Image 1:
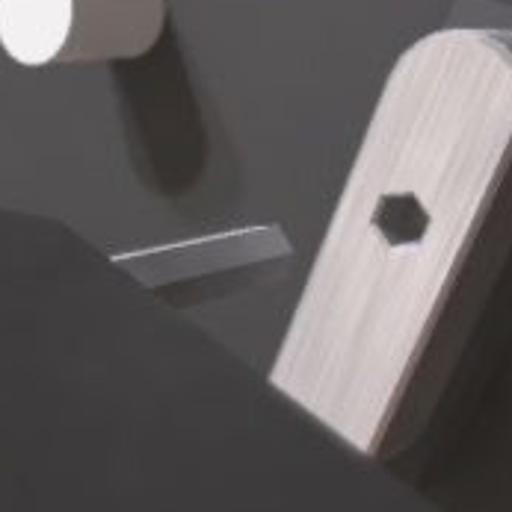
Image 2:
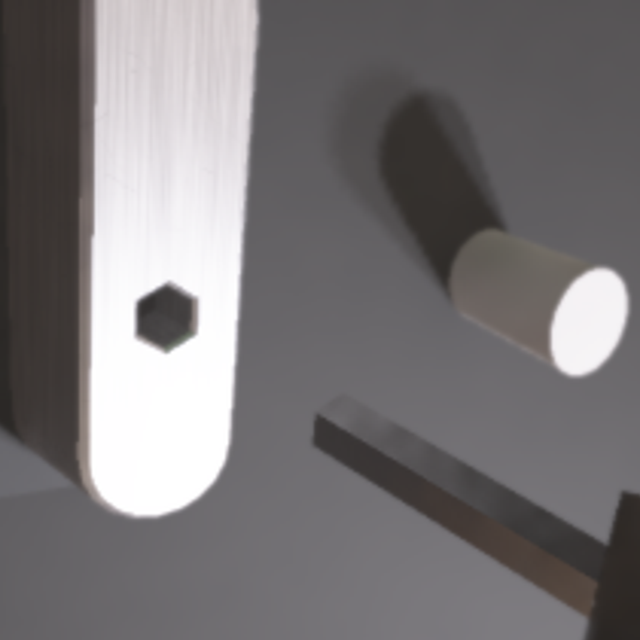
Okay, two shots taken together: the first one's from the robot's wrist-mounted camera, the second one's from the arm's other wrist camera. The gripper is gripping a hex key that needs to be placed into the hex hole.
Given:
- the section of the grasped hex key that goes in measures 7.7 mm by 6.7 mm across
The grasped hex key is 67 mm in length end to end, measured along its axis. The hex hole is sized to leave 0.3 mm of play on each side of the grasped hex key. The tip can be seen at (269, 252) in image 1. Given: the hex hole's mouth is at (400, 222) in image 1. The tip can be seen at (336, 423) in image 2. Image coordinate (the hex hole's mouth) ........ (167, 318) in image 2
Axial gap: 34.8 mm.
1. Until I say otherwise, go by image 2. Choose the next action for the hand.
It's lined up and straight, so slide it straight in.
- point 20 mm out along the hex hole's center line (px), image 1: (329, 239)
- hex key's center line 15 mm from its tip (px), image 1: (196, 270)
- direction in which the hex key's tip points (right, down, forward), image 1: [0.71, -0.14, 0.69]
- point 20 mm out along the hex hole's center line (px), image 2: (260, 374)
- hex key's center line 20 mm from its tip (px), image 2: (457, 496)
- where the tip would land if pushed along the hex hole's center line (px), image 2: (166, 320)
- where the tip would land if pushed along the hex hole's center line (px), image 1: (401, 220)
